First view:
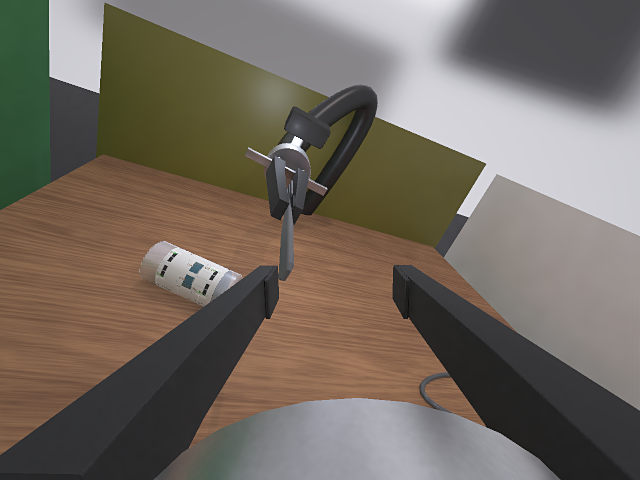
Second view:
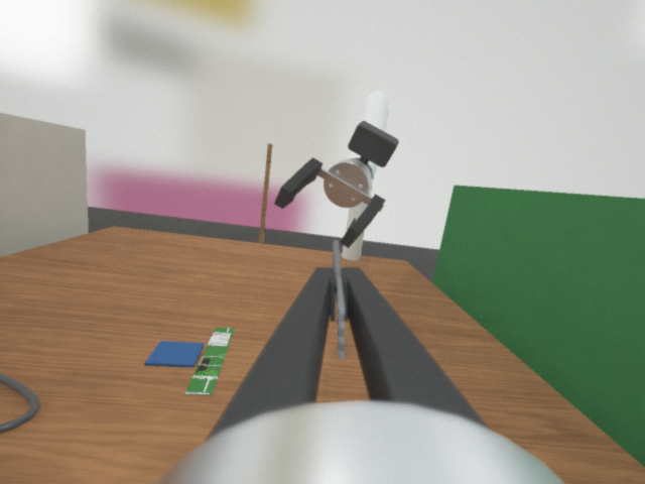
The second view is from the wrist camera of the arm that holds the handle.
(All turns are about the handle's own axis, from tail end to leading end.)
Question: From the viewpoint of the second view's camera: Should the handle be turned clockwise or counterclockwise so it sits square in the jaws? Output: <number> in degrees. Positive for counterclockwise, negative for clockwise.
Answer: 0.0
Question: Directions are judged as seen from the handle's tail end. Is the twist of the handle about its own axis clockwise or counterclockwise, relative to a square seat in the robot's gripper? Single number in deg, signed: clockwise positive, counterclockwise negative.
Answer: 0.0
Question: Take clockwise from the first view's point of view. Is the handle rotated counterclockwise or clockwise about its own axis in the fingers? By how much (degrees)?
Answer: 0.0°
